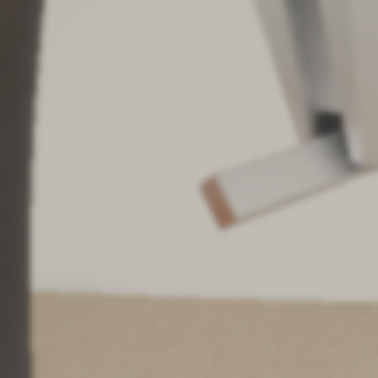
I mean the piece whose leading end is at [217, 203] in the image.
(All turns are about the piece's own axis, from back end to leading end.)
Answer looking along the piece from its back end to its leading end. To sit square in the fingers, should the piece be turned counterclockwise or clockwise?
Counterclockwise
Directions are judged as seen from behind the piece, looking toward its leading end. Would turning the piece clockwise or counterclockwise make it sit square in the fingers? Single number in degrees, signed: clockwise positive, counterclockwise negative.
-16
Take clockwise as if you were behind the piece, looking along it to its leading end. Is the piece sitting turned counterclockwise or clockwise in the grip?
Clockwise
